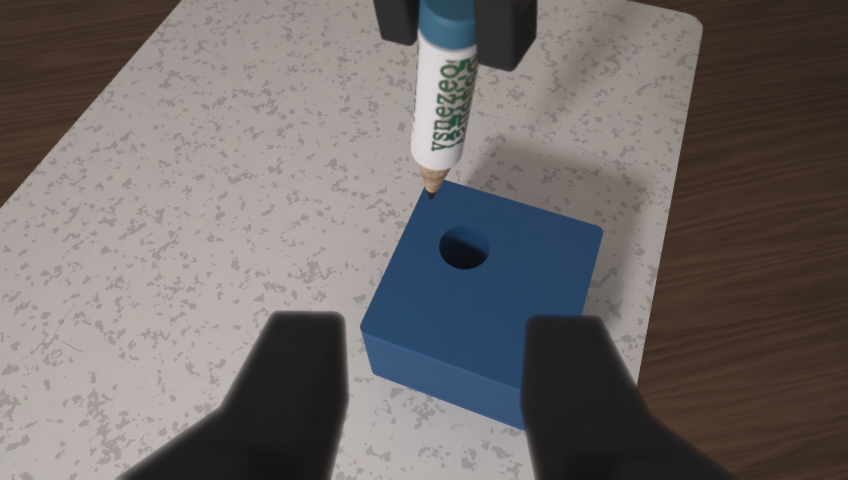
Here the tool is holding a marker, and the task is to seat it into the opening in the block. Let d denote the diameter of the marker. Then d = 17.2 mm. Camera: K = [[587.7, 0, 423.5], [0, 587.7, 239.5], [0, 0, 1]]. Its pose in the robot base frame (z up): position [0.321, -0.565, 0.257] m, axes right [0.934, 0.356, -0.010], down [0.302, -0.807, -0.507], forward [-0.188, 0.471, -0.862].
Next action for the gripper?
Tilt the marker's rear end 4° left and 2° farther from the camera, pivoting on its leading end. Move the marker 14 mm right and 7 mm closer to the camera. Then slide it straight in.
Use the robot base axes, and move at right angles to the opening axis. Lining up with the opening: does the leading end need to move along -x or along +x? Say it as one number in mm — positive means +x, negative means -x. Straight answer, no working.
15
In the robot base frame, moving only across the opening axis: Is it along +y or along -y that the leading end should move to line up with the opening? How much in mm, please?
-y, 2 mm
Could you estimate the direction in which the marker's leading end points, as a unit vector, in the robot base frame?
[-0.08, 0.01, -1.00]
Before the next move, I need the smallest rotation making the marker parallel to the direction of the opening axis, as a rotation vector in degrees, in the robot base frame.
[-1, -4, 0]
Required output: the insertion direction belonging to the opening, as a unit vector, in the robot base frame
[0.00, 0.00, -1.00]
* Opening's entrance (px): (464, 247)
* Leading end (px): (430, 197)
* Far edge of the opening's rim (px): (464, 225)
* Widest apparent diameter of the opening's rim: 50 px
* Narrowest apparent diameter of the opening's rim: 43 px
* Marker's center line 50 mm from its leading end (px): (442, 108)
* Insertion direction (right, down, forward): [0.01, 0.51, 0.86]
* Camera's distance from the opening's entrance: 23.8 cm
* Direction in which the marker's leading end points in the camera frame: [-0.06, 0.47, 0.88]
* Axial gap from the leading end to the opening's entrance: 24 mm
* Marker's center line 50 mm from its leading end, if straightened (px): (430, 103)
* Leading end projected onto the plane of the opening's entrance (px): (430, 231)
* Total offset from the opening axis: 15 mm
